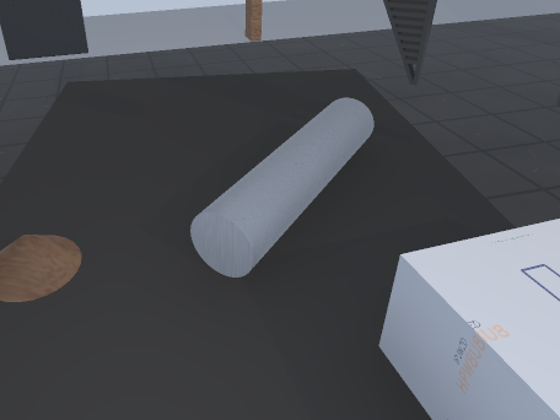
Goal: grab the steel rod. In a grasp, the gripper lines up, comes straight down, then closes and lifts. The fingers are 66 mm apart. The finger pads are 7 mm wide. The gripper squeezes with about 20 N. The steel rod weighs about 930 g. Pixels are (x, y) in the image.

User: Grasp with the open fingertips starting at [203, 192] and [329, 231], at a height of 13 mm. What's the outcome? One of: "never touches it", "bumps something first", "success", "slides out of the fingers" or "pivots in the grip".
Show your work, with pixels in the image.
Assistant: Way in: clear.
The fingers overlap it by 19 mm from their tips.
Width at the pads: 32 mm
Once gripped, the pads press on it about 5° from head-on.
Weight: about 930 g
Center of mass: [297, 170], 38 mm horizontally from the middle of where it's gripped
That's more twist than the pads can resist.
Answer: pivots in the grip
